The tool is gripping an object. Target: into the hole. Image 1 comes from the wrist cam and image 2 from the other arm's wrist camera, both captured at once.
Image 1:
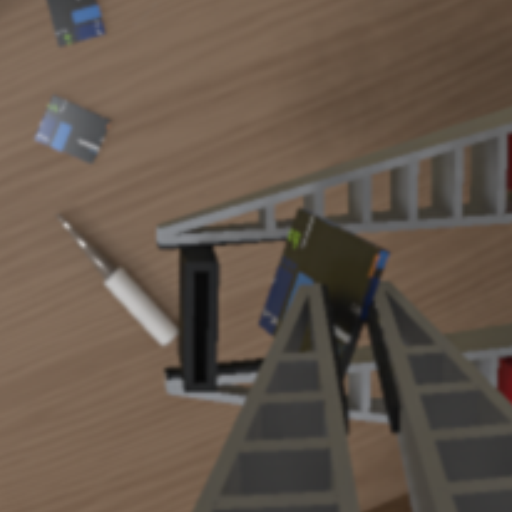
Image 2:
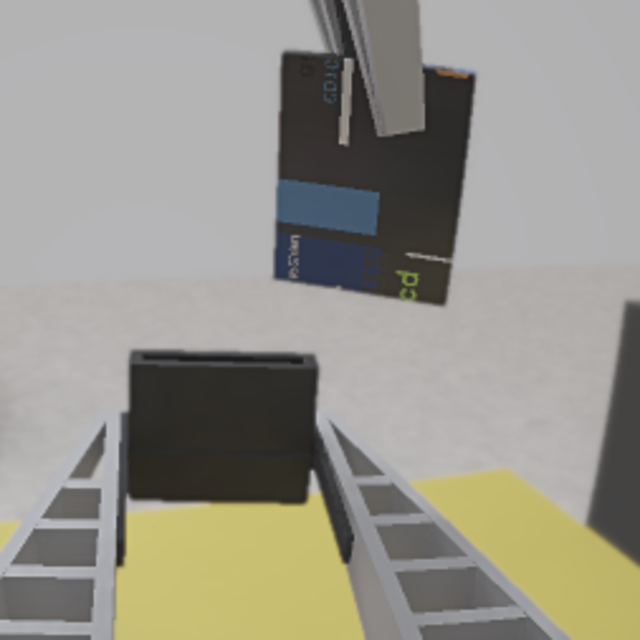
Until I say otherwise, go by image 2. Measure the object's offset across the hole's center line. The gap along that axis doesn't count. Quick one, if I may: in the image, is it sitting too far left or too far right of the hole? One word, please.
right

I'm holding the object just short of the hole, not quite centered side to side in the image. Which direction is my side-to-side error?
Rightward.

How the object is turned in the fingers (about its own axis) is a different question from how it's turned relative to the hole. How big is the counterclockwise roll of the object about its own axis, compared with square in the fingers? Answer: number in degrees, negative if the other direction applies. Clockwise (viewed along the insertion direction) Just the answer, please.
-23

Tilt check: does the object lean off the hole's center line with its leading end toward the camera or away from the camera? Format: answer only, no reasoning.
Away

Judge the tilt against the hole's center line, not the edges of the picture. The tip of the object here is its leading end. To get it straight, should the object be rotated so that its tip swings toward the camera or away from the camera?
Toward the camera

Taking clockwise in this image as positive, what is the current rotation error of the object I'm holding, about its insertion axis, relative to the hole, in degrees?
+18°

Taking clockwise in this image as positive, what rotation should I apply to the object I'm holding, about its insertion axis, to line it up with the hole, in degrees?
-18°

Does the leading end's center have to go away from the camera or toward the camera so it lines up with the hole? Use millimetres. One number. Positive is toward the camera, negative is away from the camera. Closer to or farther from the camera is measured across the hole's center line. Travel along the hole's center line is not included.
-12.1

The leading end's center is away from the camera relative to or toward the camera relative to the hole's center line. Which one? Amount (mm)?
12.1 mm toward

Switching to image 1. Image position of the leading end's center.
[282, 267]

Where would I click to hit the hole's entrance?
[201, 329]

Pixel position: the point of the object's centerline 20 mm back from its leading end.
[328, 298]

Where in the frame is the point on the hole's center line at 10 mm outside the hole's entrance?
[204, 345]

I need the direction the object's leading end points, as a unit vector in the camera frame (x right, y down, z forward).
[-0.40, -0.20, 0.89]

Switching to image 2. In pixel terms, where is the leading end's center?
[359, 290]

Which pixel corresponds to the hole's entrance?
[223, 358]

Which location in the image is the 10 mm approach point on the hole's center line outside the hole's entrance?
[225, 295]

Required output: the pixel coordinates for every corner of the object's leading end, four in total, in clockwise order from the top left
[275, 273], [447, 301], [446, 308], [272, 280]

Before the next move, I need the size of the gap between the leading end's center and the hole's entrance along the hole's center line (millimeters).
15.1

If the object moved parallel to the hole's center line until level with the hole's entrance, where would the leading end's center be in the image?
[351, 394]

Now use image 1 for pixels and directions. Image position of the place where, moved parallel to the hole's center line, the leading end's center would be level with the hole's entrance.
[270, 248]

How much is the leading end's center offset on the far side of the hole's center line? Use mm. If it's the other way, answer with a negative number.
-11.0

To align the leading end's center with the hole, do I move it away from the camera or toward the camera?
Away
